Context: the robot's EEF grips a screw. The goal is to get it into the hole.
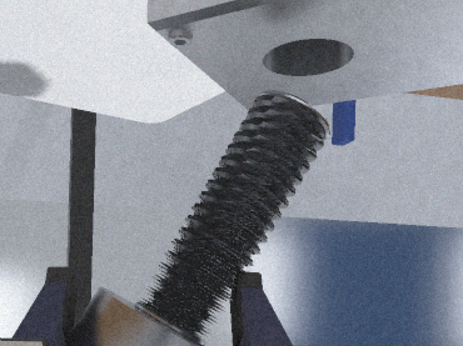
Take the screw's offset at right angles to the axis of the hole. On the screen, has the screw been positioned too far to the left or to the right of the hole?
It has been positioned too far to the left.
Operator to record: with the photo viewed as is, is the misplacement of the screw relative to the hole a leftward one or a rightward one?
Leftward
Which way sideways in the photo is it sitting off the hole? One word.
left
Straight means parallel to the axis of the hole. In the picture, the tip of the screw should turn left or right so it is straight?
left
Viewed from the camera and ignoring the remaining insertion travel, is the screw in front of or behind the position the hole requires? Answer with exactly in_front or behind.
in_front
